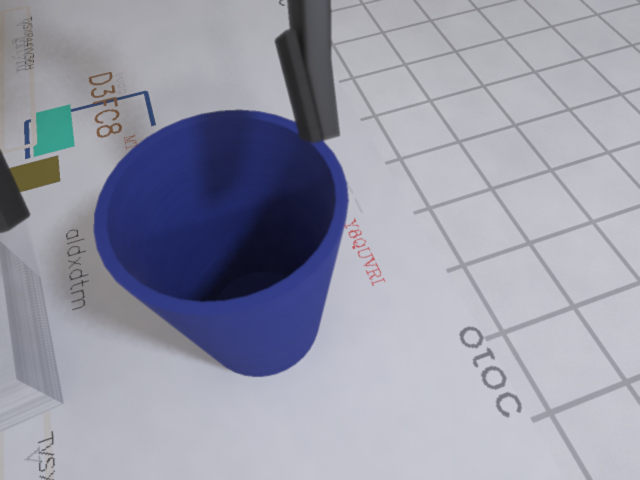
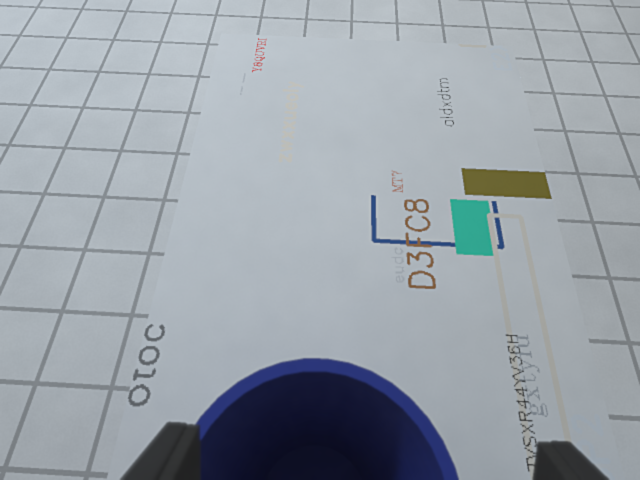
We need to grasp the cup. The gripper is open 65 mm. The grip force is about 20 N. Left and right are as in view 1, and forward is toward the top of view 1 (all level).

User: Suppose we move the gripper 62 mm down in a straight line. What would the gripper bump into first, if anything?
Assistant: The cup
